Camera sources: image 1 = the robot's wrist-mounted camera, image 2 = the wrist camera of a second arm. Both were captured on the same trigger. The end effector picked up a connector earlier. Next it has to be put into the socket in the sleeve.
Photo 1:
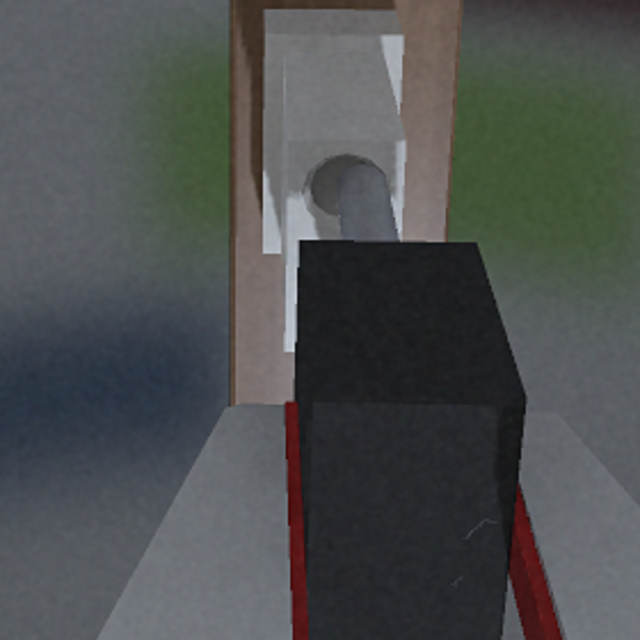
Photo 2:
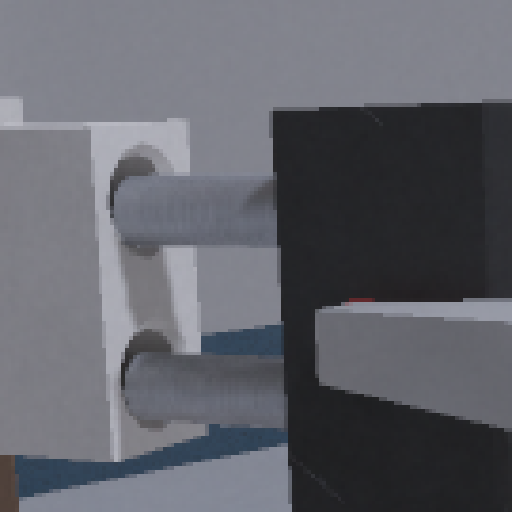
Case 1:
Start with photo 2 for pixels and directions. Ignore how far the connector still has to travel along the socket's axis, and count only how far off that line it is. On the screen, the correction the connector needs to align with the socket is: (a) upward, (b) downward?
(a) upward
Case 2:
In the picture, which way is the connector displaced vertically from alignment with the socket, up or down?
Down
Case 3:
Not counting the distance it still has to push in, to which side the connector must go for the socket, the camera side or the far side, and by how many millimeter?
To the far side, 1.3 mm.
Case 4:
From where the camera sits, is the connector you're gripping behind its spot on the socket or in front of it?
In front
